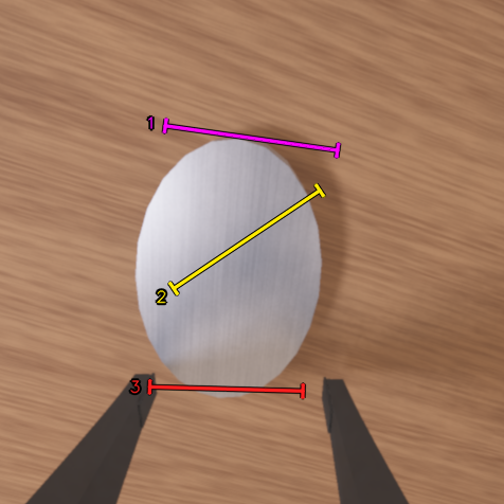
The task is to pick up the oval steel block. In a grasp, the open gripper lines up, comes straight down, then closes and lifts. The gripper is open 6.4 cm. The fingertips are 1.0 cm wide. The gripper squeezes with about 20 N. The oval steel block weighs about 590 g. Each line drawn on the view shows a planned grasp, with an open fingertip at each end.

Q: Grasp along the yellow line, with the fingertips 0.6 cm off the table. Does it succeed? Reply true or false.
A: false
